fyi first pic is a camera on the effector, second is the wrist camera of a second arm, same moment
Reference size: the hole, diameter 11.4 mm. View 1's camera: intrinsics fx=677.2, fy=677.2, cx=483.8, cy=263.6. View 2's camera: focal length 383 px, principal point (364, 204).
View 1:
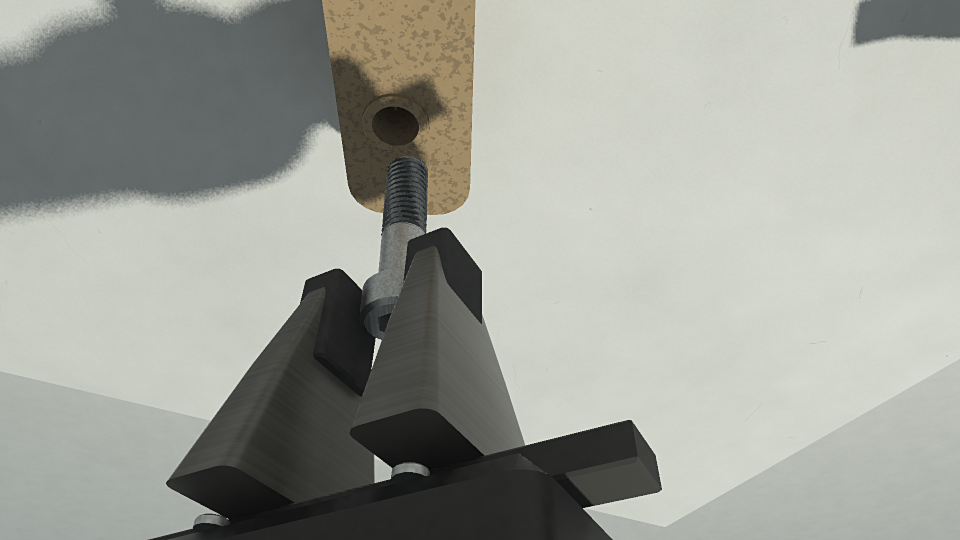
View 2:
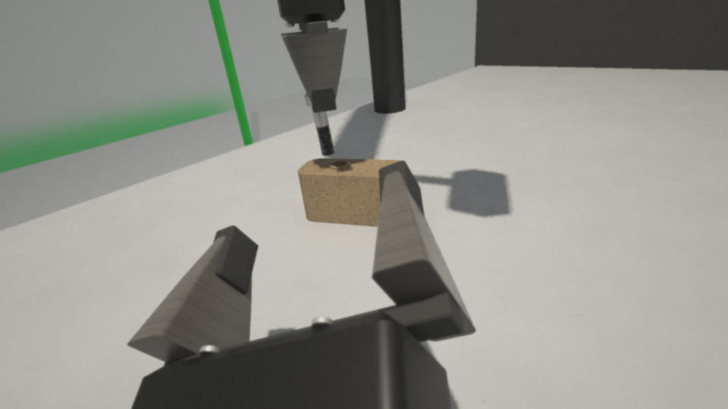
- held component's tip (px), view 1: (407, 170)
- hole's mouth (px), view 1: (395, 126)
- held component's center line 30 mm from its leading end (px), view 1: (402, 265)
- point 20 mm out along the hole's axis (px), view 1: (387, 179)
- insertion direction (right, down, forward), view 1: [0.00, -0.73, 0.69]
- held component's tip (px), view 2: (328, 153)
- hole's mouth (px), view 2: (339, 163)
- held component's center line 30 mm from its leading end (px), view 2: (319, 114)
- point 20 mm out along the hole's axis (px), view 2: (336, 137)
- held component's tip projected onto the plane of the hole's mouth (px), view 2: (330, 165)
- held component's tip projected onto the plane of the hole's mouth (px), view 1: (410, 148)
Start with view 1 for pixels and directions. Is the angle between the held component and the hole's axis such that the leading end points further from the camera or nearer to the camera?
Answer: nearer
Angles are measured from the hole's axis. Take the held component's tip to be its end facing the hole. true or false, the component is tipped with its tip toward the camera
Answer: true
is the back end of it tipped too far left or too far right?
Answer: right
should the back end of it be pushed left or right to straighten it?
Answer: left
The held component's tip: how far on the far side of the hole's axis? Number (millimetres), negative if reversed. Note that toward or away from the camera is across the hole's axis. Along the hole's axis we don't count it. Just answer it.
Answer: 5.7
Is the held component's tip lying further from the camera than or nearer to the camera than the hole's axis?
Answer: further
